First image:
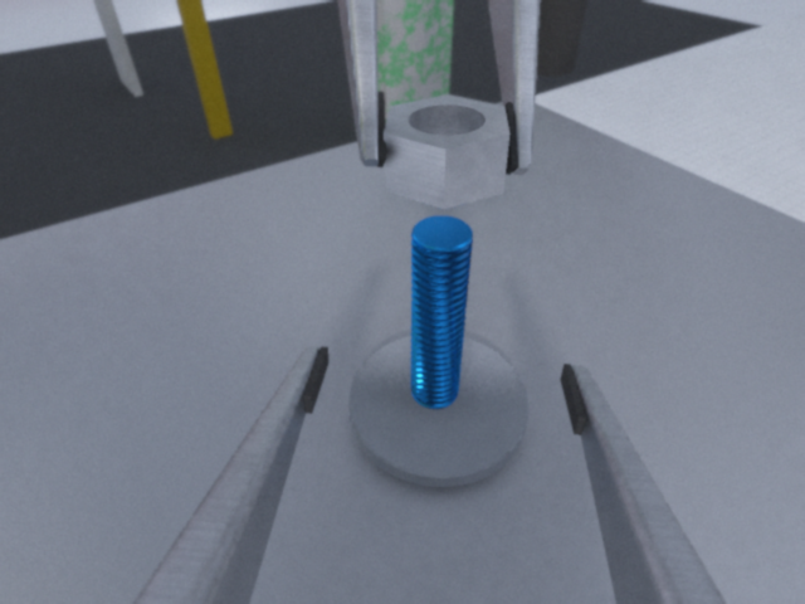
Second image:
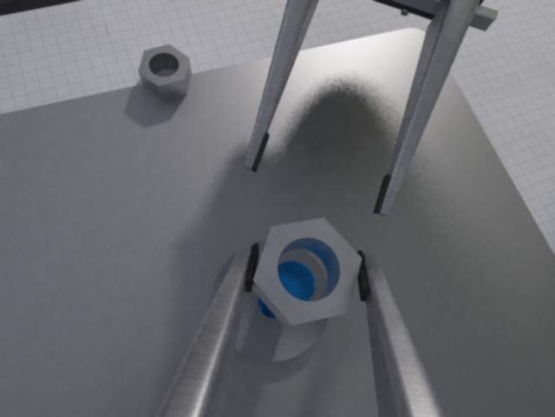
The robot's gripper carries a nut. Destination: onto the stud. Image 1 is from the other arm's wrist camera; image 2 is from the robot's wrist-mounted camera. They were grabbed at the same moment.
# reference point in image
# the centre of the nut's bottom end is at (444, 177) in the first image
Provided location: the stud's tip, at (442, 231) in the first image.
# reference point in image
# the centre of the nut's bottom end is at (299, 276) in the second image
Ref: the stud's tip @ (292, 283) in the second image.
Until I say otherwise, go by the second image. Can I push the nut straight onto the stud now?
Yes. It's lined up and straight, so slide it straight on.
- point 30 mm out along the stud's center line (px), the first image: (446, 139)
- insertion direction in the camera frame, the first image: [0.01, 0.75, 0.66]
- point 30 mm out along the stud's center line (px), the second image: (305, 270)
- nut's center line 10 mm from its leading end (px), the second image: (304, 272)
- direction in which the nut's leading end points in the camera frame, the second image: [-0.12, 0.32, 0.94]
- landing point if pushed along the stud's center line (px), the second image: (292, 283)
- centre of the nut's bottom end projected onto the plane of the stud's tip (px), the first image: (442, 230)
